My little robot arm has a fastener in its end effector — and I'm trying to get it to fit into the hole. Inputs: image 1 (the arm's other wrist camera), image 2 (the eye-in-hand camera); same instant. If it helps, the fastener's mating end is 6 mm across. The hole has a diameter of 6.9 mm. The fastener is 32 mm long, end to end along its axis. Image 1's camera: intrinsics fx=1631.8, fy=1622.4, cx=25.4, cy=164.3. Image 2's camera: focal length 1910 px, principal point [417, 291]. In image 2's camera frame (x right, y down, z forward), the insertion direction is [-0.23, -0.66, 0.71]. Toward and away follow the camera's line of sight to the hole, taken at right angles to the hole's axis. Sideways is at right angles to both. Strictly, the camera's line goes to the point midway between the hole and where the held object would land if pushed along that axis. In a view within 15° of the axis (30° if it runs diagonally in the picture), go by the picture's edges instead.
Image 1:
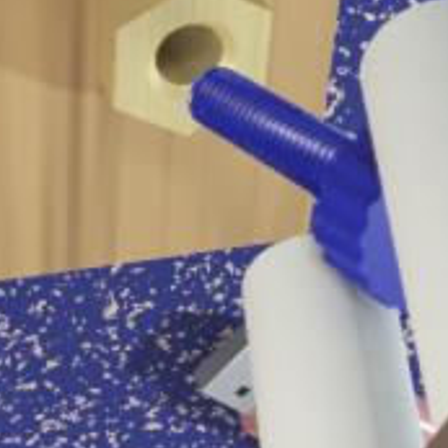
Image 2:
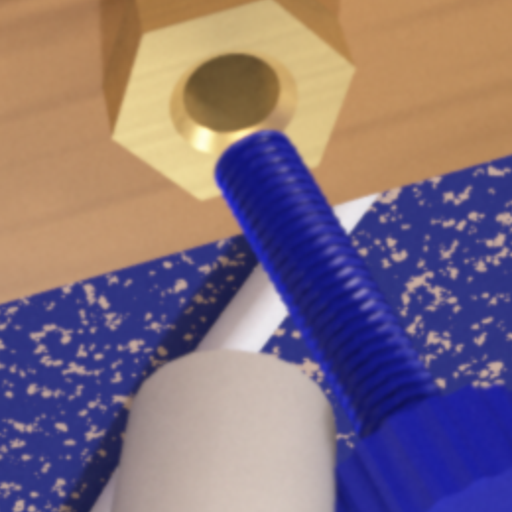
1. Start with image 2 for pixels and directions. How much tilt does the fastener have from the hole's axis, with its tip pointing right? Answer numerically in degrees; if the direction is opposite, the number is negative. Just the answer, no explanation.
-12.1
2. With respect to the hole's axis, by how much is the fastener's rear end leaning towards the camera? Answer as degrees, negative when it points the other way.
-13.7
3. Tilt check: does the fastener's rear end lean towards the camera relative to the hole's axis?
no
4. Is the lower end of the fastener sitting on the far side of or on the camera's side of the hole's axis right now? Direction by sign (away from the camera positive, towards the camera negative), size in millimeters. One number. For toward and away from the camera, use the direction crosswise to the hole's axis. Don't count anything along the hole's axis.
0
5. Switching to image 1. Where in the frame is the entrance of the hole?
[192, 60]
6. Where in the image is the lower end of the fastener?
[213, 95]
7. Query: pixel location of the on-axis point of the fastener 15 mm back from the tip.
[308, 151]
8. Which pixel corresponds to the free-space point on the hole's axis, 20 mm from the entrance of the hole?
[261, 182]
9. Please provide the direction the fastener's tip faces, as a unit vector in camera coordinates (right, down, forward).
[-0.44, -0.35, 0.83]
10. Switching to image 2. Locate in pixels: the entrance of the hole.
[234, 102]
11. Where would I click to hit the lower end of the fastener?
[251, 159]
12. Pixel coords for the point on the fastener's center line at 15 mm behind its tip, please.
[348, 325]
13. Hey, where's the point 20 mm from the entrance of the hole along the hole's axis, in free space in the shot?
[285, 293]
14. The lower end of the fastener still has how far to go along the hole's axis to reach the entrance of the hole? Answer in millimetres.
6 mm
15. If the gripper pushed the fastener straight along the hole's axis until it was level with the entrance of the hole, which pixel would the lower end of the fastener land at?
[236, 102]
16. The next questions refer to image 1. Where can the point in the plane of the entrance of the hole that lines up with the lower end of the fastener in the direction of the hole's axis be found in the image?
[193, 59]
